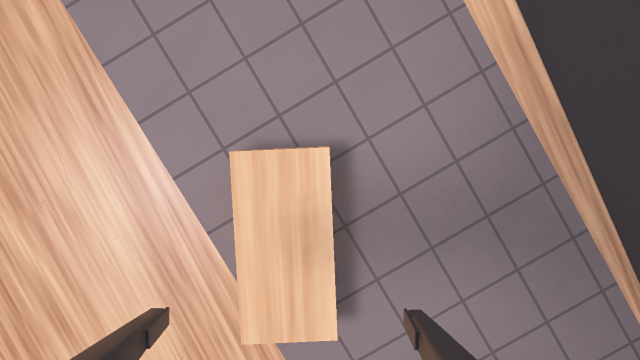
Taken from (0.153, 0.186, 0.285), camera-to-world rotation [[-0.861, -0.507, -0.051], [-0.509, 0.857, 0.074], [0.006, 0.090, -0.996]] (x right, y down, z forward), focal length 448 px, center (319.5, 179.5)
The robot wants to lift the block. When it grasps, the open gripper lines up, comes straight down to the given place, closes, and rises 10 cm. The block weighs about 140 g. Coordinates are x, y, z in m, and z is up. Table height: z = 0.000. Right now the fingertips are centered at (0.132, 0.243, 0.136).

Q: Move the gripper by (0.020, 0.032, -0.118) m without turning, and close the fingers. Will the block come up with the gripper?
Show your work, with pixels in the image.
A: Open fingertips: (178, 267) and (310, 268)
Their height above the table: 0.018 m
Way in: a finger hits the block at (311, 282).
Answer: No.

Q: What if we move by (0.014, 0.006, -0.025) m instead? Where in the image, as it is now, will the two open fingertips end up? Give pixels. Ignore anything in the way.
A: (152, 285) and (354, 286)

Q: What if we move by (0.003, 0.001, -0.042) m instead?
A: (195, 275) and (378, 277)

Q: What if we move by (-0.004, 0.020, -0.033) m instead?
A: (180, 329) and (371, 330)
